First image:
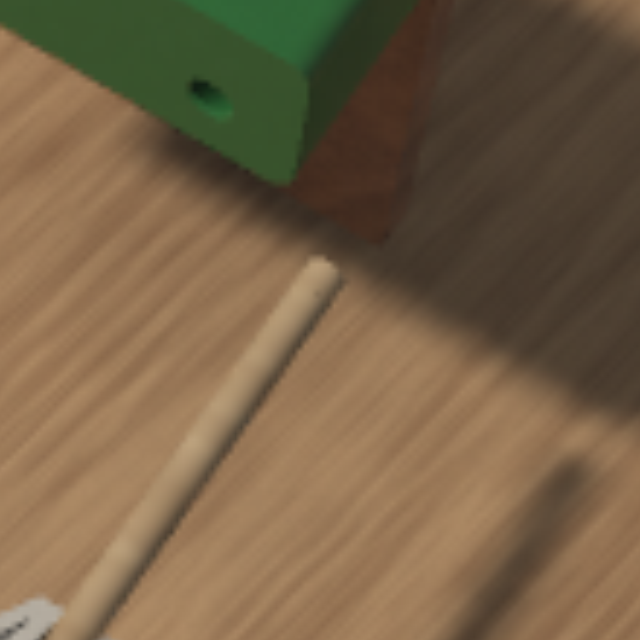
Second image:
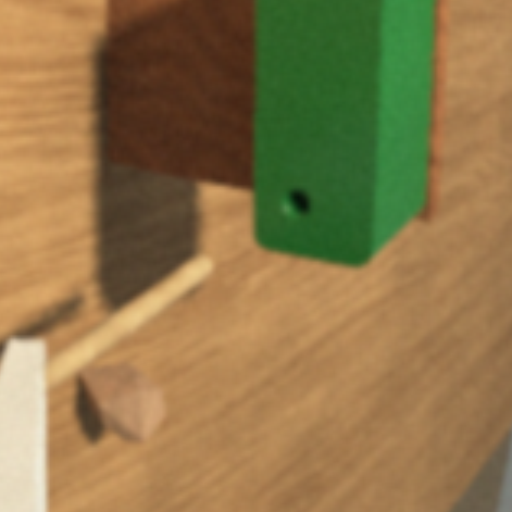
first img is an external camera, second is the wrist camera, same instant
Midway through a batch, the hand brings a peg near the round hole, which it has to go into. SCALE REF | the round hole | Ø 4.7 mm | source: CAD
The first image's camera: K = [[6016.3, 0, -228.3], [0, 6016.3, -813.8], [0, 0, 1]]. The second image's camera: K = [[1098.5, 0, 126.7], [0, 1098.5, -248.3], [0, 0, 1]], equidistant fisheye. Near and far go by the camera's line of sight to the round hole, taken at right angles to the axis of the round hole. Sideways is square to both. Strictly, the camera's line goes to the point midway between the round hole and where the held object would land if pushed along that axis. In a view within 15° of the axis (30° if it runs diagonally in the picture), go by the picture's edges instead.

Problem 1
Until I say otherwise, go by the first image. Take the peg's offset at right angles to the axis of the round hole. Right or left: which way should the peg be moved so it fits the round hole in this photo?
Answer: left
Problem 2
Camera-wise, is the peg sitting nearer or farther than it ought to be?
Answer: farther
